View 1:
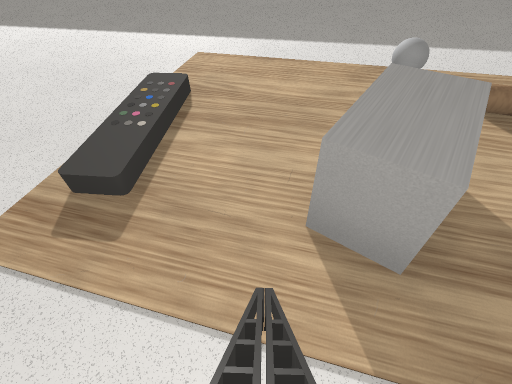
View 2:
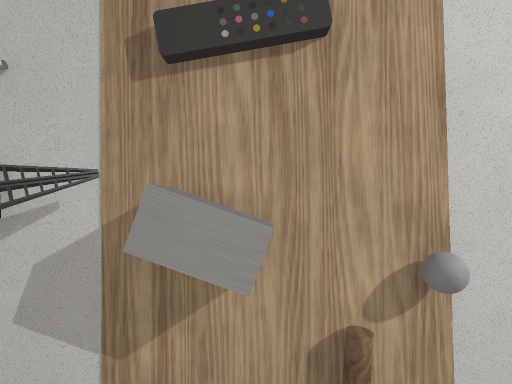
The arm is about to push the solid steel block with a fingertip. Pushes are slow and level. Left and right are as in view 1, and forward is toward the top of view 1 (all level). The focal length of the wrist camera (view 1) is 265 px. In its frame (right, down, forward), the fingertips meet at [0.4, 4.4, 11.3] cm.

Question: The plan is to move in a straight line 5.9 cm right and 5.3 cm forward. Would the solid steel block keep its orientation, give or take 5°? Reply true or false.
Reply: true
